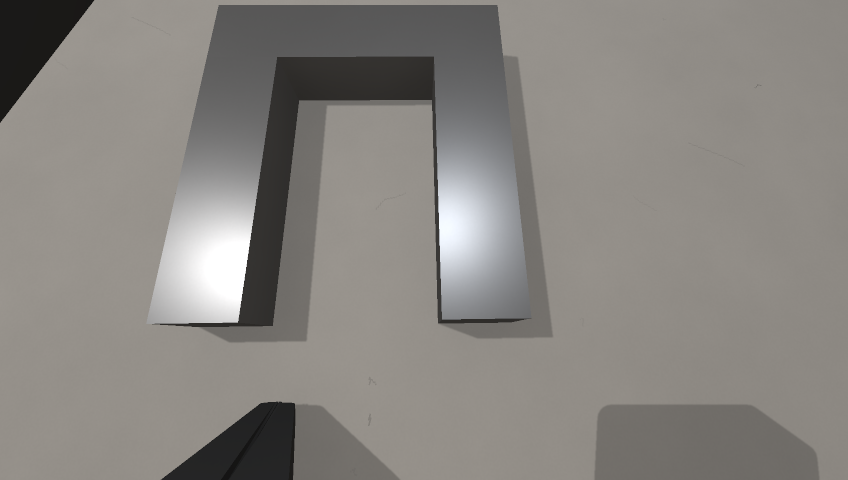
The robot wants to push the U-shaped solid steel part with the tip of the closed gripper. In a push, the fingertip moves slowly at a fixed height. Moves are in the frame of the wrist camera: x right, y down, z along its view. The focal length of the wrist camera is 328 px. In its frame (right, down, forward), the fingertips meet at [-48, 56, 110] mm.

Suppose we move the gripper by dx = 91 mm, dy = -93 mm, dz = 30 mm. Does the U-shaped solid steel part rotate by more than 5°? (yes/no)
yes

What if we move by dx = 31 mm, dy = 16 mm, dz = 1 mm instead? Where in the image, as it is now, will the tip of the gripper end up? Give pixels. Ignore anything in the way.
[371, 452]
